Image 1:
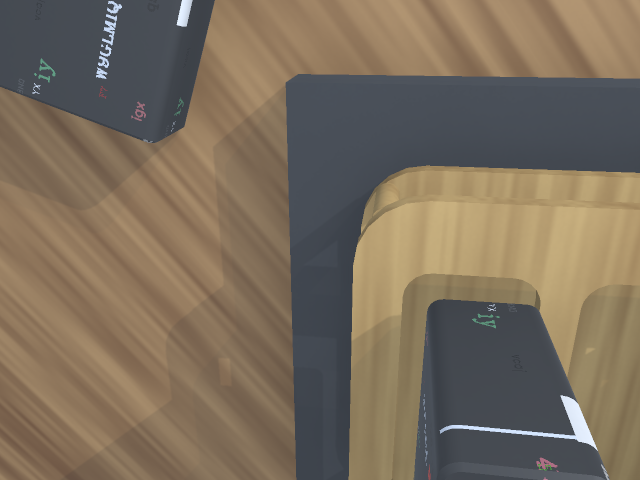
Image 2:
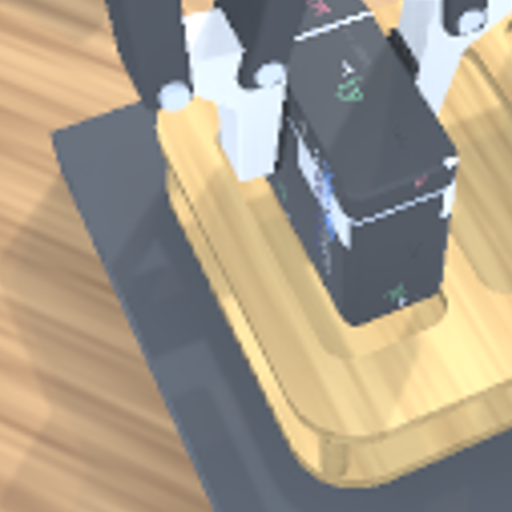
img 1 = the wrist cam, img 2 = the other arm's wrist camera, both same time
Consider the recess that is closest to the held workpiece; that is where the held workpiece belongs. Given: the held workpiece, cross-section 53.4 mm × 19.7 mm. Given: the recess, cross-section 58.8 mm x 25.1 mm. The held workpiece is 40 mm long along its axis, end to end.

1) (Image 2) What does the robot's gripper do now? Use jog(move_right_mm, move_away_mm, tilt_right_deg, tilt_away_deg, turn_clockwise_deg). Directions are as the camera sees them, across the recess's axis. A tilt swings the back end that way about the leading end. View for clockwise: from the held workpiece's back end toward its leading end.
jog(-1.4, -1.1, 0, 0, 0)
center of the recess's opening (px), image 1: (458, 405)
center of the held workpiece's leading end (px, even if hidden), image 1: (469, 420)
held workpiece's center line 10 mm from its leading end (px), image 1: (475, 457)
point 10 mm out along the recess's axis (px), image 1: (462, 440)
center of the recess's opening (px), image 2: (327, 218)
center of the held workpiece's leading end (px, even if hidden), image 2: (334, 200)
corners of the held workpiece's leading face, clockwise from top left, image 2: (235, 116), (321, 85), (441, 290), (349, 328)
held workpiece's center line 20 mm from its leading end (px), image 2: (334, 134)
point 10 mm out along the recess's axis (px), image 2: (327, 188)
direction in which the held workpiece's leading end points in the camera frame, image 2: [0.00, 0.50, 0.86]
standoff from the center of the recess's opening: 4.7 mm
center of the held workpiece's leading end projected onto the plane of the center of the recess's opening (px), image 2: (334, 214)
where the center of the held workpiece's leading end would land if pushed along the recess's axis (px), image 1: (467, 404)
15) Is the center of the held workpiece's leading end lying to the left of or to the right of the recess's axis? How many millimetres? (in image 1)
1.7 mm right
